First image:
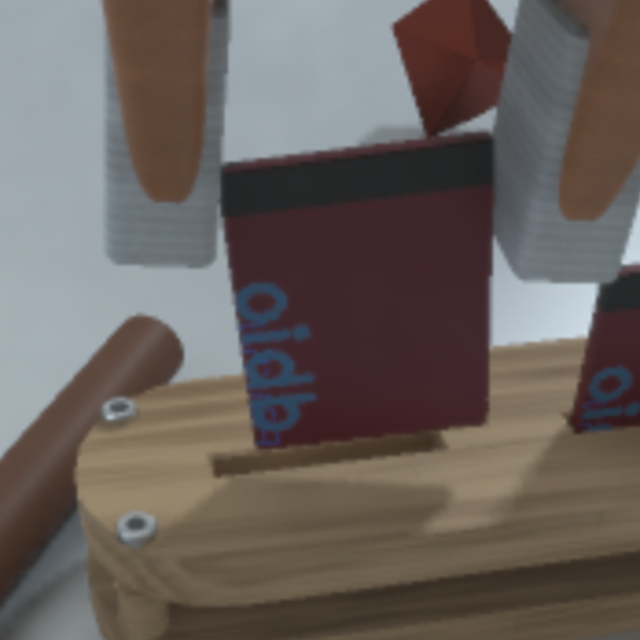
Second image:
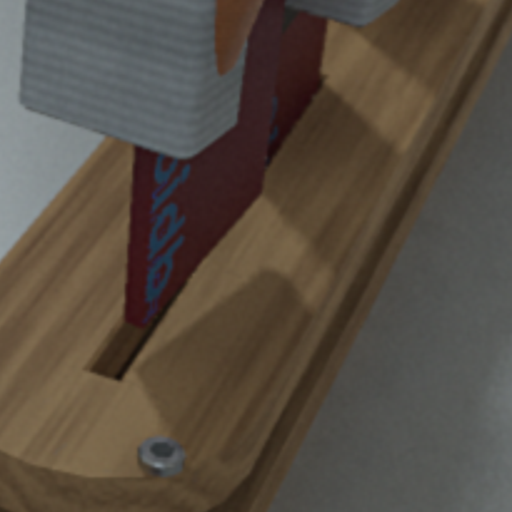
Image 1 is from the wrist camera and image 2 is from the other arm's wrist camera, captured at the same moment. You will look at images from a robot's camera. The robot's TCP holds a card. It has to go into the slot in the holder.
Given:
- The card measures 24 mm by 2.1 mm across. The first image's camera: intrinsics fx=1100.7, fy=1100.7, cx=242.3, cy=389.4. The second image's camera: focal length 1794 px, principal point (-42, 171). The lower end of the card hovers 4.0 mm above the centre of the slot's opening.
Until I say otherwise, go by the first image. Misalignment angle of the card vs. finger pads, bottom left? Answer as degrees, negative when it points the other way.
-11
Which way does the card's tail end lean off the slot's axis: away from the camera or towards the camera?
Towards
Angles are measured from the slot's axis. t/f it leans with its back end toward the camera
true
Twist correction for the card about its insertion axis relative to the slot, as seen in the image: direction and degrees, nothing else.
counterclockwise 8°
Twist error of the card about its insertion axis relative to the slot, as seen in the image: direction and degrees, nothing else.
clockwise 8°
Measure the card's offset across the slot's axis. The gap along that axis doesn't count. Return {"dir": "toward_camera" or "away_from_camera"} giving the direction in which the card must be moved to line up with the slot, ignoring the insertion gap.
{"dir": "away_from_camera"}
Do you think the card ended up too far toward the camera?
Yes
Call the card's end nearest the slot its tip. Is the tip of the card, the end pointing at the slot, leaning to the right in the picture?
Yes
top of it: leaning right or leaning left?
left
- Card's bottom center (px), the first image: (370, 433)
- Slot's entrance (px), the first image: (327, 451)
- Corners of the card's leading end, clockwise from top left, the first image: (254, 439), (483, 413), (487, 426), (255, 452)
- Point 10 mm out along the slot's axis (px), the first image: (331, 375)
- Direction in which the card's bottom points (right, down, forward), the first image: [0.12, 0.78, 0.61]
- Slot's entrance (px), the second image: (153, 302)
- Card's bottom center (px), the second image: (195, 256)
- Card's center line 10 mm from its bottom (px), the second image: (203, 174)
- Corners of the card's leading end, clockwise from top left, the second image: (243, 187), (262, 194), (143, 331), (123, 322)
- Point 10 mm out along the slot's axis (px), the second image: (162, 215)
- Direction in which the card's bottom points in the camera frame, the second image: [0.01, 0.79, 0.61]
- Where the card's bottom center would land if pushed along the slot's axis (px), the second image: (191, 289)
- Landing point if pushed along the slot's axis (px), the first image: (367, 462)
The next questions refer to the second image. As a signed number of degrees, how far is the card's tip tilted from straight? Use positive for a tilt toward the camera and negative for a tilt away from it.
-6°
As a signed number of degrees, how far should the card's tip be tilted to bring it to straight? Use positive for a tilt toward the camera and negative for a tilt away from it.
+6°
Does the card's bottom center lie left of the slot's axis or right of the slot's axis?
Right
